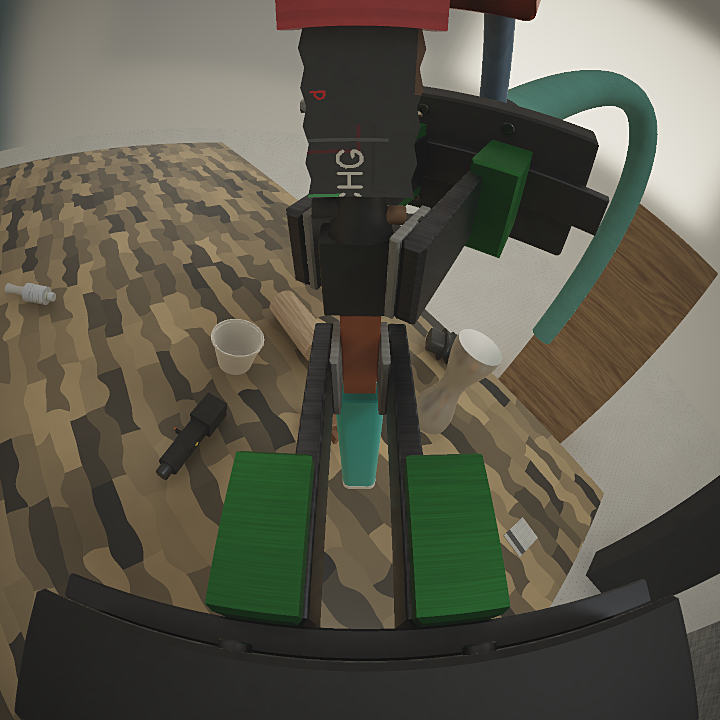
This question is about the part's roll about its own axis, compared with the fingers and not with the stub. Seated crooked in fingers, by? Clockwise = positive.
-29°
